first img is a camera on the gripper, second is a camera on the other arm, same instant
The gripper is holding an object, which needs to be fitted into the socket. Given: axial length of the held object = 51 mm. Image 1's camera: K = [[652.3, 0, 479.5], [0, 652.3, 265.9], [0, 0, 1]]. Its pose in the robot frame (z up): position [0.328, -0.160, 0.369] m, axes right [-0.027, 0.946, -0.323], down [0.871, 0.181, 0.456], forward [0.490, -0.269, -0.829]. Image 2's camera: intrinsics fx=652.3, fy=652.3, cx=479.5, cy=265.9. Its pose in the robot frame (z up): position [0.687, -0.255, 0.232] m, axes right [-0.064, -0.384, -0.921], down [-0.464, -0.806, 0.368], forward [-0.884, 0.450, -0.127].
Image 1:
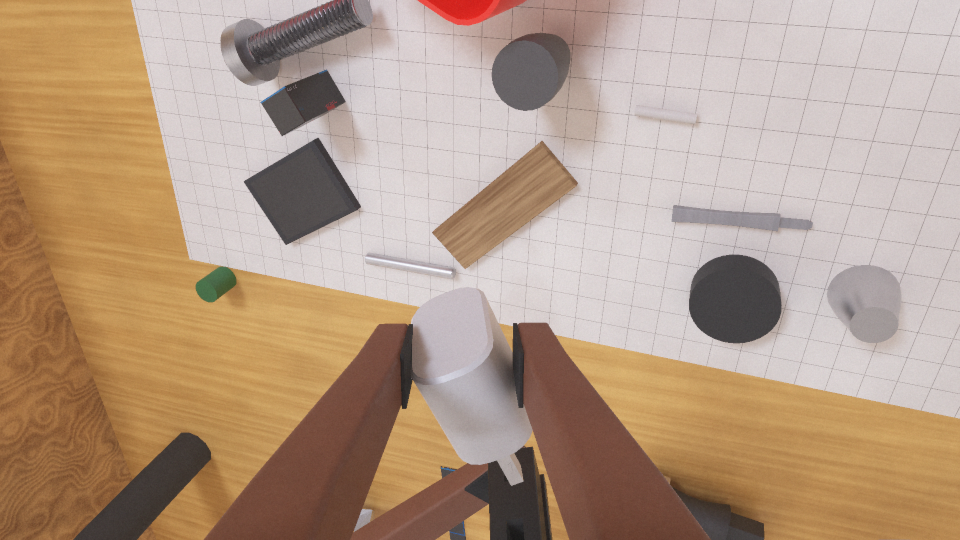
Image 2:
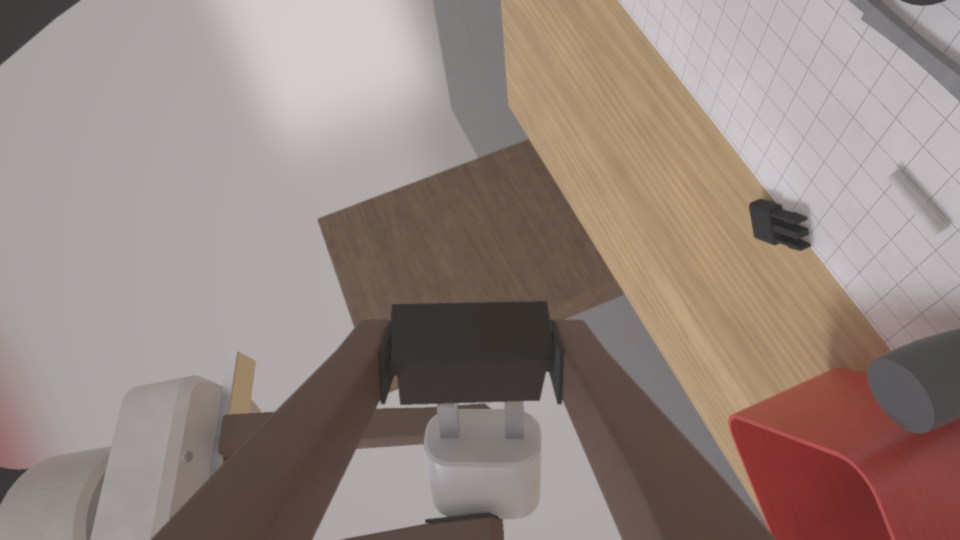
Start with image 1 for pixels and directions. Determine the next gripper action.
Tilt the object's back end 9.6 degrees right and 6.0 degrees to the near side, pivoting on its leading end. Turn it 5.7 degrees clockwise, as seen from its back end. Move the object 3.9 mm left and 3.8 mm to the near side. Then push it straight in.

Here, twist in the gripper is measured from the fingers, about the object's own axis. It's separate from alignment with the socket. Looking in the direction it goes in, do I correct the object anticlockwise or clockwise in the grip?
clockwise
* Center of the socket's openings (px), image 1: (513, 499)
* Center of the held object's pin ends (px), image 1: (511, 449)
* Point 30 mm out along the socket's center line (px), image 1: (496, 441)
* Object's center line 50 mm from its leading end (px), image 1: (449, 332)
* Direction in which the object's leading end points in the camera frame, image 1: [0.37, 0.79, 0.49]
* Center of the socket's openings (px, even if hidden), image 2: (469, 379)
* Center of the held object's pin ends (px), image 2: (480, 402)
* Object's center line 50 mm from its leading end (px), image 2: (486, 488)
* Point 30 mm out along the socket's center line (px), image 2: (466, 426)
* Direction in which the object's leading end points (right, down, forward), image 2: [-0.04, -0.78, -0.63]
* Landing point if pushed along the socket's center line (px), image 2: (483, 369)
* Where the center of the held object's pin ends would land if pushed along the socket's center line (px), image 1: (521, 486)

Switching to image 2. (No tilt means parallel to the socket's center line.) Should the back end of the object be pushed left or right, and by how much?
Left, 5.3°

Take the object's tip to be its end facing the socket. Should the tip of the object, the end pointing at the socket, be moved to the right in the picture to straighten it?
Yes
